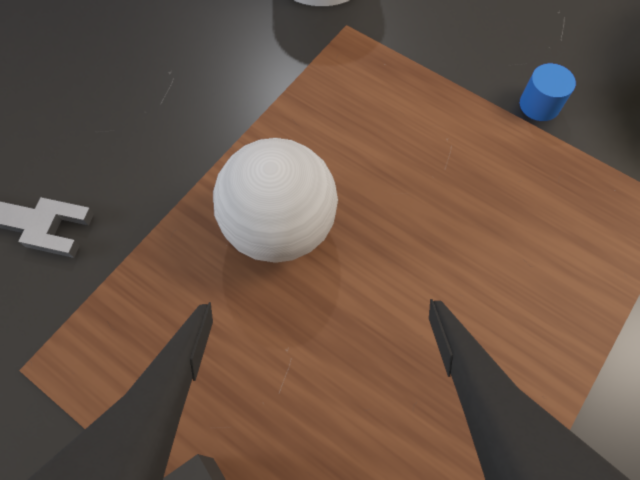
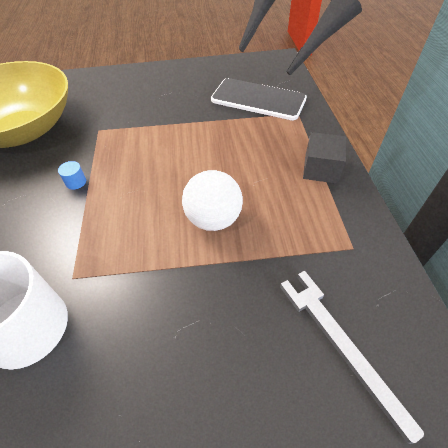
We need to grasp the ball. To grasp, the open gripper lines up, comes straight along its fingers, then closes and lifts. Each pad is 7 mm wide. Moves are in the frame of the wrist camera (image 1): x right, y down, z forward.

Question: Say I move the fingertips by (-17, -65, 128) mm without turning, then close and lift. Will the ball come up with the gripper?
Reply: No.

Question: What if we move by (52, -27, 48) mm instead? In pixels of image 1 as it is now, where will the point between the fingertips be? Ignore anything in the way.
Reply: (457, 222)

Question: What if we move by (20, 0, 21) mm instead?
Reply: (380, 301)

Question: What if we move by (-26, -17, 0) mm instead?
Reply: (232, 252)

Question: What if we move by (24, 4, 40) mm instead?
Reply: (386, 306)
